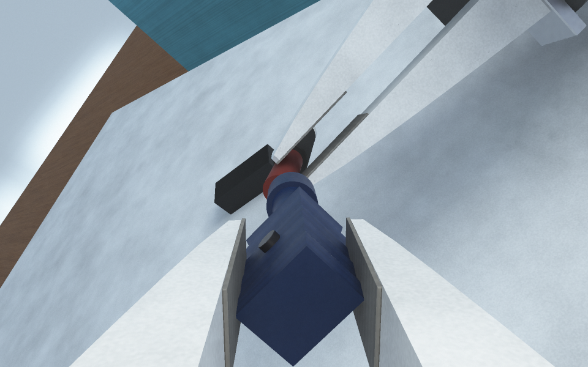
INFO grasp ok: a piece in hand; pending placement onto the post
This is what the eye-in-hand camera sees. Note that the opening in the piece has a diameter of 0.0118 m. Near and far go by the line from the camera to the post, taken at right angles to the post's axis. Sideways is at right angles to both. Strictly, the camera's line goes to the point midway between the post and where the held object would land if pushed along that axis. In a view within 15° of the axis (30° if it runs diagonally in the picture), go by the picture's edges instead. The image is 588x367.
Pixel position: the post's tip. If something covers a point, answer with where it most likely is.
[277, 190]
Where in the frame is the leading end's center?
[291, 195]
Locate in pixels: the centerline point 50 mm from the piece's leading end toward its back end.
[294, 241]
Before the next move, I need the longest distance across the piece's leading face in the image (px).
47 px
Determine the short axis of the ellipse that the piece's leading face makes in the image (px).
46 px
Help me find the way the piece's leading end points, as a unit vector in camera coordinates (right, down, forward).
[-0.02, -0.22, 0.98]
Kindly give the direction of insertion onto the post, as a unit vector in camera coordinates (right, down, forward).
[0.10, -0.28, 0.95]
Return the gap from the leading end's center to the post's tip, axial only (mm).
3.9 mm
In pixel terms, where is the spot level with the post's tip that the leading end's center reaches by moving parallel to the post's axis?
[292, 191]
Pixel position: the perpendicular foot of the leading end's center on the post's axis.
[276, 193]
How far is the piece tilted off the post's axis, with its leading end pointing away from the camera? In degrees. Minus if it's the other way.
+6
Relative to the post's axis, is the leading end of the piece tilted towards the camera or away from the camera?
away
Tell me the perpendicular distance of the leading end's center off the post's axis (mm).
5.5 mm
